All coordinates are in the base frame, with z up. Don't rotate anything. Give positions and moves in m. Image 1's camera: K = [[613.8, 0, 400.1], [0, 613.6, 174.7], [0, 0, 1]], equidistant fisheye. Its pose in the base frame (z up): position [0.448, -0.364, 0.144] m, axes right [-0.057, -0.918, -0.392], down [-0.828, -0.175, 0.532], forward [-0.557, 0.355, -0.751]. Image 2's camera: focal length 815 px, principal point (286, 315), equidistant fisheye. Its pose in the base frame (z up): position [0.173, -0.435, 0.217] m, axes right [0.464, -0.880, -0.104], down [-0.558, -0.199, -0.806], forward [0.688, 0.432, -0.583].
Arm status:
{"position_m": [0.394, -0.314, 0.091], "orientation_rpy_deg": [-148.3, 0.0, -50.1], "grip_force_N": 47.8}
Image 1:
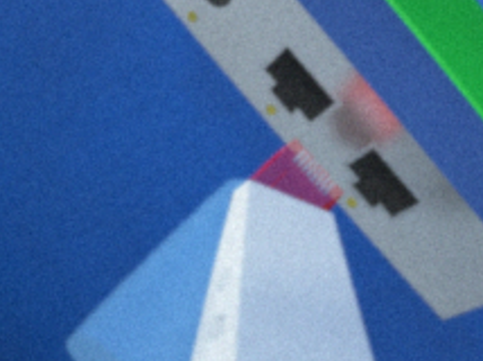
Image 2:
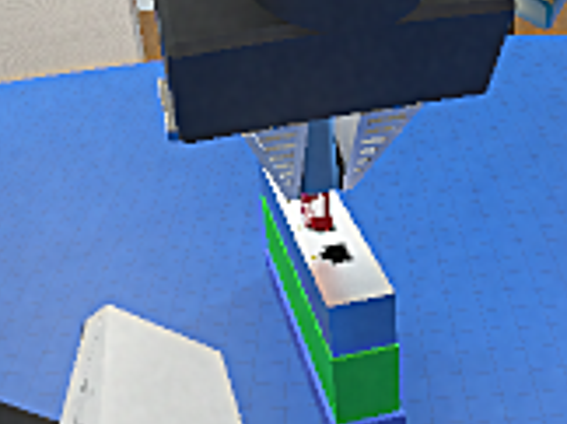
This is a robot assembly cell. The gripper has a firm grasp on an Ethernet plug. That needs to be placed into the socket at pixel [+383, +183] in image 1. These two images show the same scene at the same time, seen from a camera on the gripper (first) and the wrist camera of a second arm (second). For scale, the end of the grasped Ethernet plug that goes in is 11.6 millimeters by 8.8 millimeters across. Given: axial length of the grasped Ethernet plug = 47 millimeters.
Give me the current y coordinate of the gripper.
-0.314 m
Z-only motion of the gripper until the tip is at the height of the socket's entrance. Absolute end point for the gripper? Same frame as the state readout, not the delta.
[0.394, -0.314, 0.083]
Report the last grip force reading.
47.8 N
